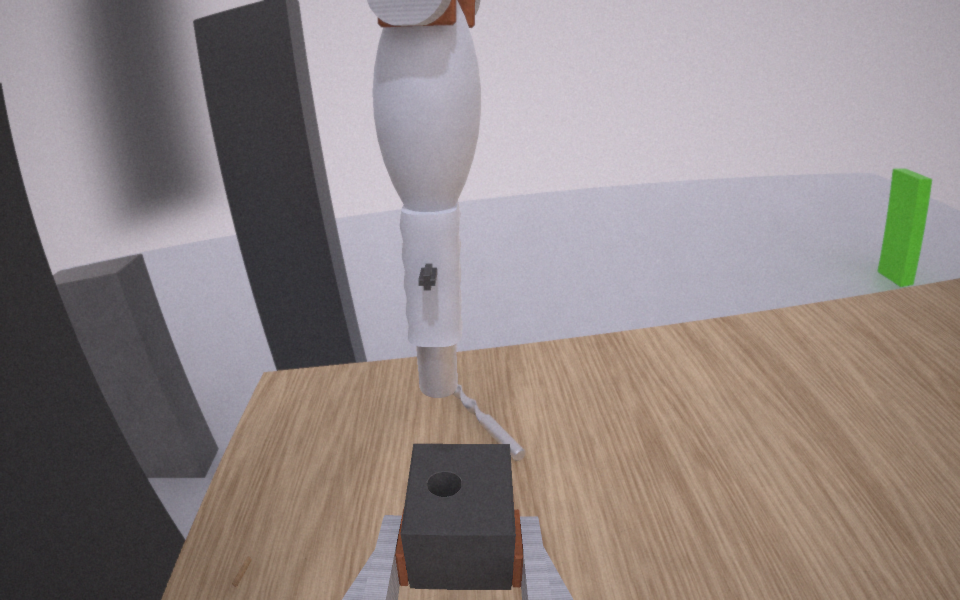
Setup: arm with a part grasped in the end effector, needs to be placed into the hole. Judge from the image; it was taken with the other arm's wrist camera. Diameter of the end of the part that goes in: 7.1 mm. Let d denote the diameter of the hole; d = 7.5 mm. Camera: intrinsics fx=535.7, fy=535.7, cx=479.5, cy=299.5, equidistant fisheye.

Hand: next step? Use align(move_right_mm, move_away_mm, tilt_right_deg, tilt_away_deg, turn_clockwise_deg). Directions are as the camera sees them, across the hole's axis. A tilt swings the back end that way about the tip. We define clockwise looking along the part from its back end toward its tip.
align(0.0, 0.1, 0, 0, 0)
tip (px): (438, 387)
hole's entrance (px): (444, 483)
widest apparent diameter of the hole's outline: 35 px
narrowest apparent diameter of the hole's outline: 25 px
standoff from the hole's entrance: 26.2 mm
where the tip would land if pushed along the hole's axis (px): (444, 484)
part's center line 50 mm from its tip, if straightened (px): (428, 107)
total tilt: 0°
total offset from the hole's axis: 0.1 mm
